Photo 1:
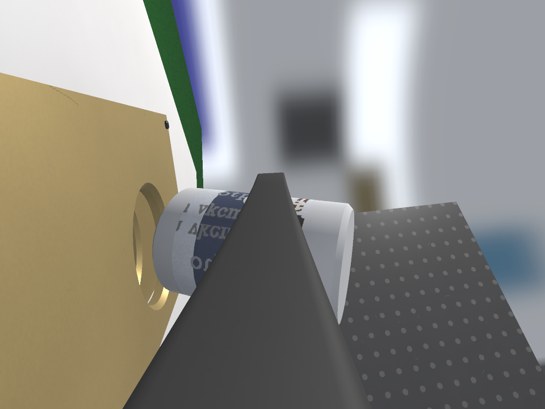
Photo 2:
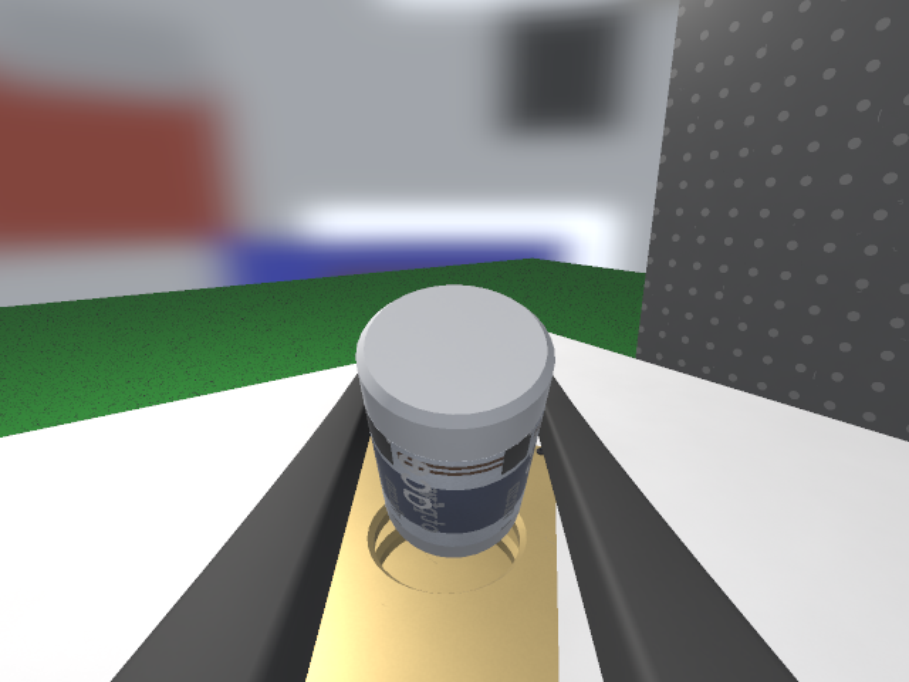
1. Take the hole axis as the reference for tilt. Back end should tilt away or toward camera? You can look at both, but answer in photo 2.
away

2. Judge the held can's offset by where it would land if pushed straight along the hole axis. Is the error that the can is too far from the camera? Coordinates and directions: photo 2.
Yes

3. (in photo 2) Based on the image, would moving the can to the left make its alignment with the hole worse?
No

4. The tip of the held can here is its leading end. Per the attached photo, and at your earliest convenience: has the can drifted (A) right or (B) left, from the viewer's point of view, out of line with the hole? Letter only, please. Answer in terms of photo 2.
A
